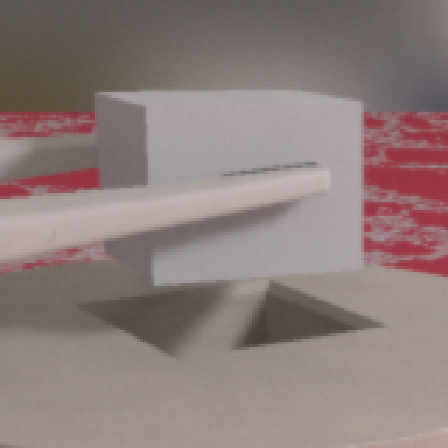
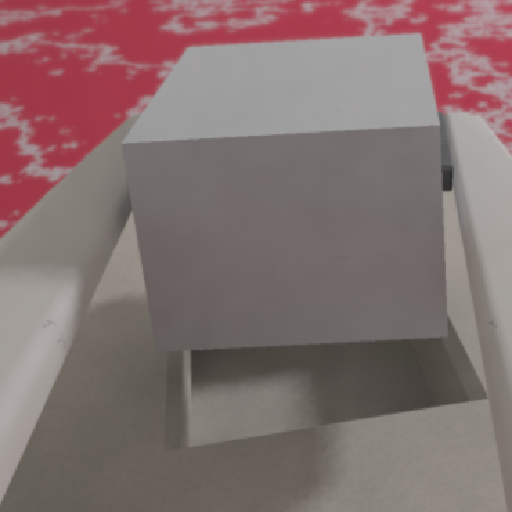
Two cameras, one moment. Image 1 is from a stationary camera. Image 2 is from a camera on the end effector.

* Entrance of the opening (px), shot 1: [228, 315]
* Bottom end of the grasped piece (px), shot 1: [229, 259]
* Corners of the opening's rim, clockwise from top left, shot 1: [86, 305], [266, 282], [373, 324], [182, 355]
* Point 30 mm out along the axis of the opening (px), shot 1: [226, 164]
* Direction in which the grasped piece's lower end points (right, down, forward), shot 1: [-0.01, 0.97, 0.25]
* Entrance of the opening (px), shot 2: [310, 325]
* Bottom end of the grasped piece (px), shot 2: [311, 263]
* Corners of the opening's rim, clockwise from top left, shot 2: [183, 272], [403, 245], [471, 391], [179, 437]
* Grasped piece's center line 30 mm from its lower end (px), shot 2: [294, 88]
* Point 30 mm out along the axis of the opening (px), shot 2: [302, 157]
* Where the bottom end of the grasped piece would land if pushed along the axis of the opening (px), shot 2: [314, 324]
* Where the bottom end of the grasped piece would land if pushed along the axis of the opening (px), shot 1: [229, 315]
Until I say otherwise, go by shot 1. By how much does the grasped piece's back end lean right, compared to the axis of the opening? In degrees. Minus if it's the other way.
-1
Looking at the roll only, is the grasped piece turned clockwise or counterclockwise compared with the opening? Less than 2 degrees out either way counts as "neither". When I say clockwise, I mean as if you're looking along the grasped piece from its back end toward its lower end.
Clockwise
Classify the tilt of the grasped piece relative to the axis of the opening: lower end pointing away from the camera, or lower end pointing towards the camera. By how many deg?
Towards, 2 degrees
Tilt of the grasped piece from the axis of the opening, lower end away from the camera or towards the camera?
Towards
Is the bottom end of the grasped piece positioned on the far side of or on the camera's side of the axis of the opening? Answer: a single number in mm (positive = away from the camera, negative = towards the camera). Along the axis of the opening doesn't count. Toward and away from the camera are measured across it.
-0.6
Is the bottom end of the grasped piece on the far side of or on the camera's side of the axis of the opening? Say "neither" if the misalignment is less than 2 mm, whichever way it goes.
neither
